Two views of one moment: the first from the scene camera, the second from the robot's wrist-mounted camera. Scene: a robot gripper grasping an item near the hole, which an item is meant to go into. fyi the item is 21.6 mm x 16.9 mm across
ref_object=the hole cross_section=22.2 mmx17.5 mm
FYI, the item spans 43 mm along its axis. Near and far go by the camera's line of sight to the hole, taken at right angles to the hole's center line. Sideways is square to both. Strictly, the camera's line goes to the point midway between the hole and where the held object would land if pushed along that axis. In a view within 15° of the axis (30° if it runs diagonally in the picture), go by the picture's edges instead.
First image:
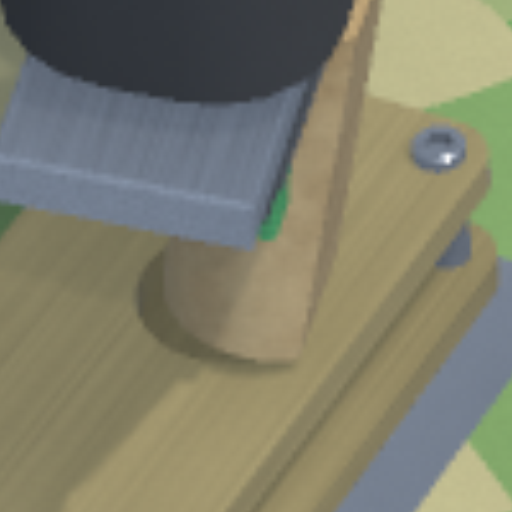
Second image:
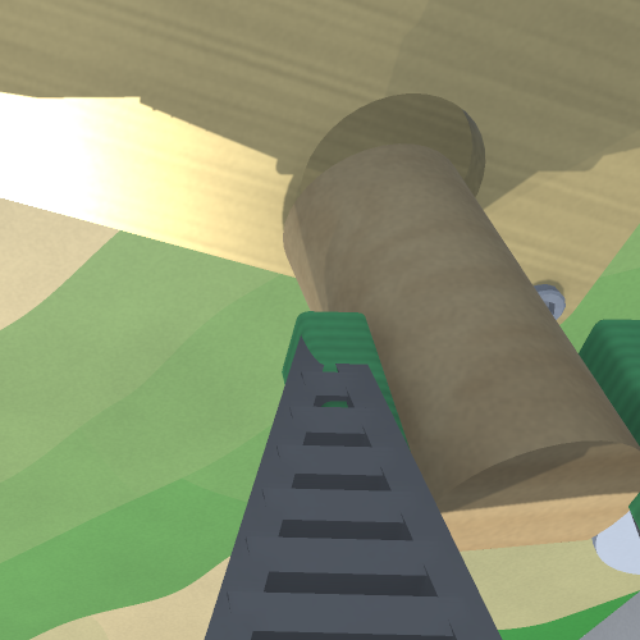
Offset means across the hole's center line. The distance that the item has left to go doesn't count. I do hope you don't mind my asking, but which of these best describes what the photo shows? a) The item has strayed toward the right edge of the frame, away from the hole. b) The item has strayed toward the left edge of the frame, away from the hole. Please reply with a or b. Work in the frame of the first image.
a
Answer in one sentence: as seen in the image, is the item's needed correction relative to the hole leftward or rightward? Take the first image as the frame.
Its needed correction is leftward.
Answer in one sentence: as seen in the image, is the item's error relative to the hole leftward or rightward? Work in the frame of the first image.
Its error is rightward.
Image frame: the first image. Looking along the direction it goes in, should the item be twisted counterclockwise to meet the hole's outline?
No.
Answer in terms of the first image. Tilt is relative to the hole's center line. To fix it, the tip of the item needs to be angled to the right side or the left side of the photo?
It needs to be angled to the right side.
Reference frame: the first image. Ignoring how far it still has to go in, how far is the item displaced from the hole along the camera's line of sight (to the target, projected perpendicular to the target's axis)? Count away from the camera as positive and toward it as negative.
-3.5 mm
